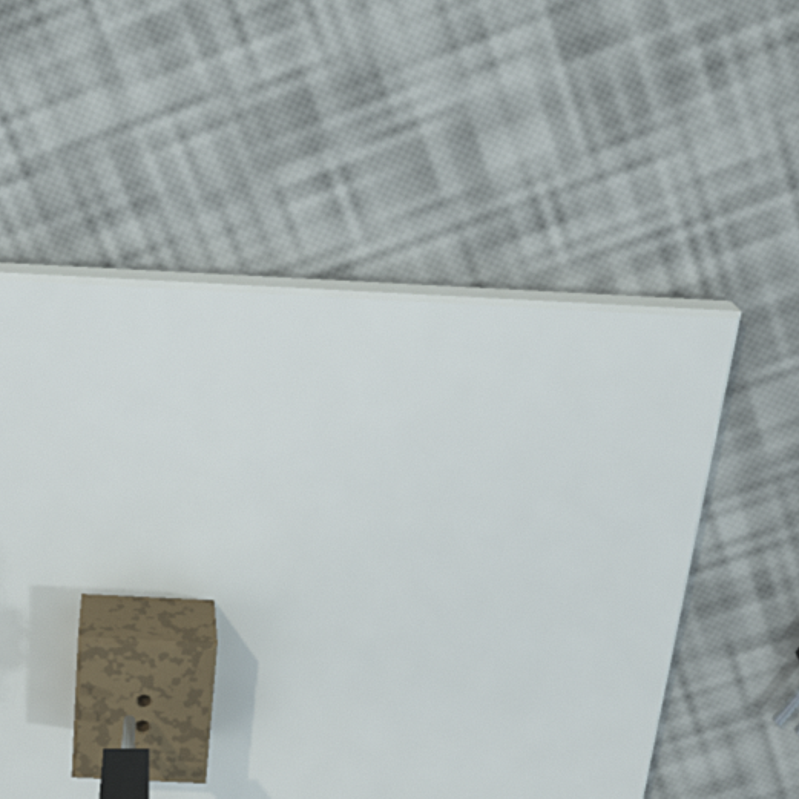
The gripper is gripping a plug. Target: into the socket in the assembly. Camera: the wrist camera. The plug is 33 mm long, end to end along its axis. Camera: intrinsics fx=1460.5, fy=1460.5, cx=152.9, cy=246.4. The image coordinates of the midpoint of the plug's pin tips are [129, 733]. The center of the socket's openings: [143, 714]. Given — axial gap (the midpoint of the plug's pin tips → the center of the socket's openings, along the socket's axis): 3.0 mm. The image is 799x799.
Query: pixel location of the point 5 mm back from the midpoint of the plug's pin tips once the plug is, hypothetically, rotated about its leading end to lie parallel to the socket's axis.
[128, 774]

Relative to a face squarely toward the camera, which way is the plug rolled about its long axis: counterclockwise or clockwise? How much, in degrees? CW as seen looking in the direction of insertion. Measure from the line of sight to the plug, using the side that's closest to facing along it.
Counterclockwise, 4 degrees

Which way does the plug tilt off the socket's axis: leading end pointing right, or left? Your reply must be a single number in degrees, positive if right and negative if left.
1

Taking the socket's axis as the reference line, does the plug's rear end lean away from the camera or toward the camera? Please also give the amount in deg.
Toward, 2 degrees

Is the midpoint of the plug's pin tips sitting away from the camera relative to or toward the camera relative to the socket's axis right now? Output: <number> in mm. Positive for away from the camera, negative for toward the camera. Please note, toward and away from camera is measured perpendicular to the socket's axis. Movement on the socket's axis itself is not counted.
0

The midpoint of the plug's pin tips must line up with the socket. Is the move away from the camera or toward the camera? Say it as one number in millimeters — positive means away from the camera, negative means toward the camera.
0

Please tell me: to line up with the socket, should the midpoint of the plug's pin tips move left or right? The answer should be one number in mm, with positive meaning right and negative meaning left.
1

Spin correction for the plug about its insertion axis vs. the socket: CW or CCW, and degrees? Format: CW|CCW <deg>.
CW 4
